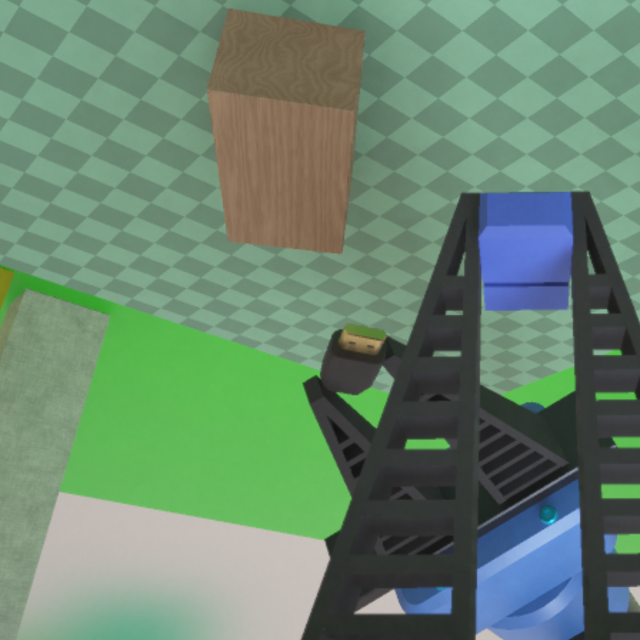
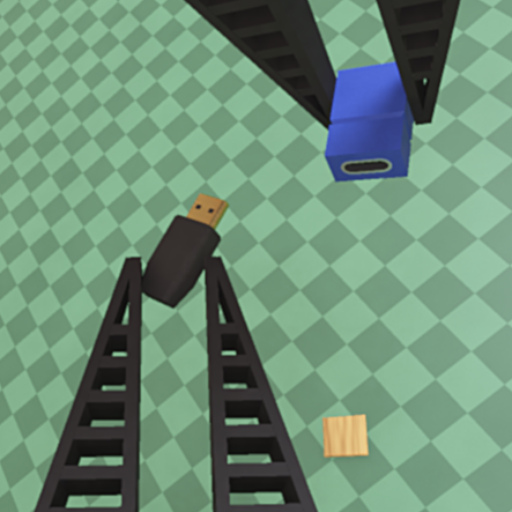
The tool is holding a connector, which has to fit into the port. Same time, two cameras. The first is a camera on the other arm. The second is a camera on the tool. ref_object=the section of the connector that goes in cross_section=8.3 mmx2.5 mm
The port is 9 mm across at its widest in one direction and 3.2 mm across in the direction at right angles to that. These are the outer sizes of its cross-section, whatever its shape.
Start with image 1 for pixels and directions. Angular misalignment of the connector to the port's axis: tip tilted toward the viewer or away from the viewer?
Toward

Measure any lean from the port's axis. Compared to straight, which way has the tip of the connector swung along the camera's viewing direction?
Toward the camera

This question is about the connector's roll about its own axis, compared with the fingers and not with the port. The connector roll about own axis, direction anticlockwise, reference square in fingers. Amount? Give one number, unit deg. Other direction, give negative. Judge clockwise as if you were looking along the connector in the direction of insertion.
34

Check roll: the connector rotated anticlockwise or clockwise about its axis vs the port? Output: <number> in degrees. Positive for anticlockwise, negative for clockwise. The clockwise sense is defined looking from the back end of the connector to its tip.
2

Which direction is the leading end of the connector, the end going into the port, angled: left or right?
right

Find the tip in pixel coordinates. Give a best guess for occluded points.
(365, 331)

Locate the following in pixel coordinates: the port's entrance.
(526, 288)

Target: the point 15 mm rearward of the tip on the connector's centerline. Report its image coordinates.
(351, 362)

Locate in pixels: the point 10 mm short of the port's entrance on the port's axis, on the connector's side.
(526, 316)

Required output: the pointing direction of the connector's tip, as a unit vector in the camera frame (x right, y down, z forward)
[0.34, -0.51, -0.79]

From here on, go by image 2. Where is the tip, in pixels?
(214, 199)

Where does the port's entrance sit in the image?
(366, 166)

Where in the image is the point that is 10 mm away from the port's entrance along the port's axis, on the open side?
(360, 208)

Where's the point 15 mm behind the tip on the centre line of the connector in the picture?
(180, 257)

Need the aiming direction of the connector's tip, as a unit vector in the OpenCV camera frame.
[0.49, -0.86, 0.15]

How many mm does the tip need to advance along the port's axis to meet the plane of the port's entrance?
8 mm

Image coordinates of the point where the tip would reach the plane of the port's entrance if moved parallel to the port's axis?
(222, 167)

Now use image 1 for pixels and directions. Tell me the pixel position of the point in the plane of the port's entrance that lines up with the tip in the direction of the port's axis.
(357, 309)

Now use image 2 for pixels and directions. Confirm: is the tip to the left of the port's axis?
Yes

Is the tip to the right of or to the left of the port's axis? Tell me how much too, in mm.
Left, 30 mm
